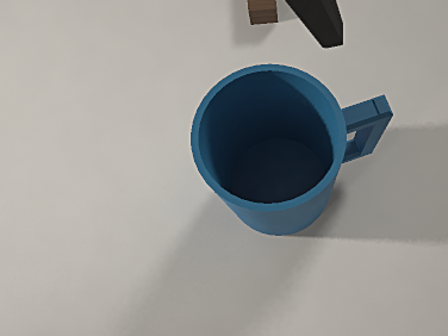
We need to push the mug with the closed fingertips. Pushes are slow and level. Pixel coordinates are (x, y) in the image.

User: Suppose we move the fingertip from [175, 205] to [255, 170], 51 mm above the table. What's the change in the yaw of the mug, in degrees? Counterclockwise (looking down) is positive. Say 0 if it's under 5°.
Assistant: 0

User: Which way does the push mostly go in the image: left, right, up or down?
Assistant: right
